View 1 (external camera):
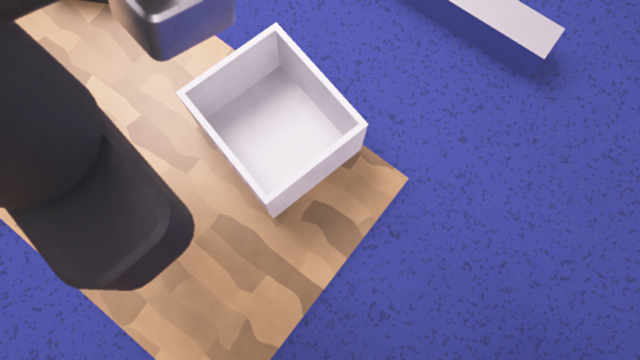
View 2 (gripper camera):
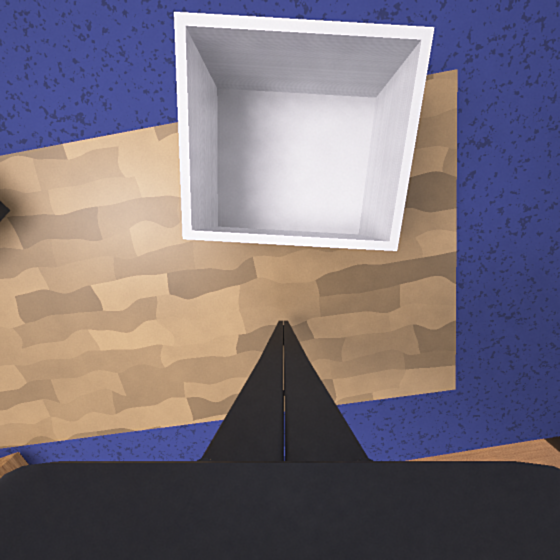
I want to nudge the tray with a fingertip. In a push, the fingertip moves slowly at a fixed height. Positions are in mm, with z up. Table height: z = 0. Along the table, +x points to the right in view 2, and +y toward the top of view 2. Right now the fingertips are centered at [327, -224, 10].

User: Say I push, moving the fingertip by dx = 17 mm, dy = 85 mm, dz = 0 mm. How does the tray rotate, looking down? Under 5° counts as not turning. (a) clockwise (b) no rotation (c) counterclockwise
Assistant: c

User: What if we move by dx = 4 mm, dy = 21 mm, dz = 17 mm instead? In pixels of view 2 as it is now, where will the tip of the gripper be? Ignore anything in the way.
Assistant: [290, 303]

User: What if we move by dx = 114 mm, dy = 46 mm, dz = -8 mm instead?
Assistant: [459, 253]

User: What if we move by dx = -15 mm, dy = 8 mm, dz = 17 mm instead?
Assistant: [257, 323]
